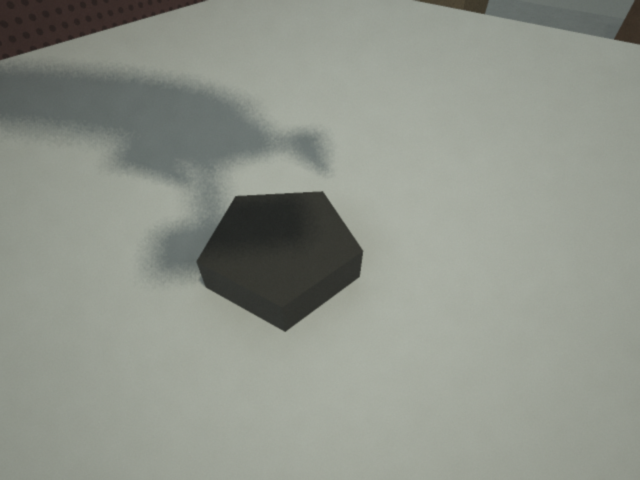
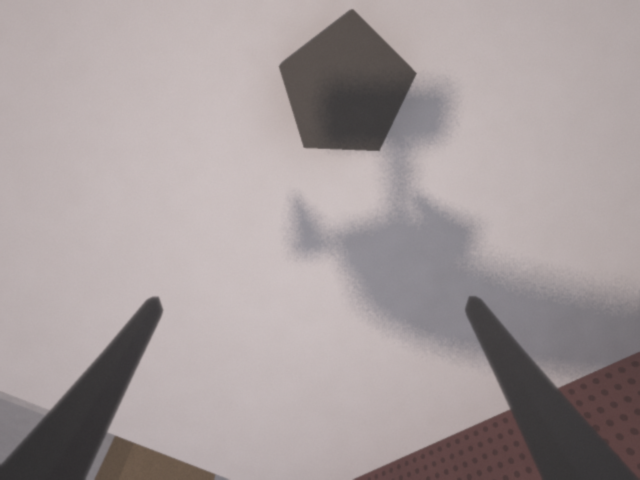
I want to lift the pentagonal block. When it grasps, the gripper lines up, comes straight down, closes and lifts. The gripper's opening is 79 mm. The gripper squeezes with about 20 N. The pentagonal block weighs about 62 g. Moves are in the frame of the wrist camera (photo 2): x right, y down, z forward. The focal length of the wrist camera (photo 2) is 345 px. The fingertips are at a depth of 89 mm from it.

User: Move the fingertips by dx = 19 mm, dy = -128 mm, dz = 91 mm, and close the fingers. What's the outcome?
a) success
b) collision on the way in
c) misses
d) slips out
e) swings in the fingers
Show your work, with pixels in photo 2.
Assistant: Open fingertips: (279, 25) and (430, 26)
Their height above the table: 11 mm
Way in: clear.
The fingers overlap it by 9 mm from their tips.
They meet a corner or a slope.
That's too steep for friction to hold.
Answer: d

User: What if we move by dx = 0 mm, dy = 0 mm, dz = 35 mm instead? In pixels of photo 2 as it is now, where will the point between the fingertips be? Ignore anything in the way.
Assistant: (316, 285)

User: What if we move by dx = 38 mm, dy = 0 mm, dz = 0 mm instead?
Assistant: (461, 303)

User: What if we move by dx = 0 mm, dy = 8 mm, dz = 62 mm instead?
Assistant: (317, 296)

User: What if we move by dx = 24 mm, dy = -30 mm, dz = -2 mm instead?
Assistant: (411, 184)
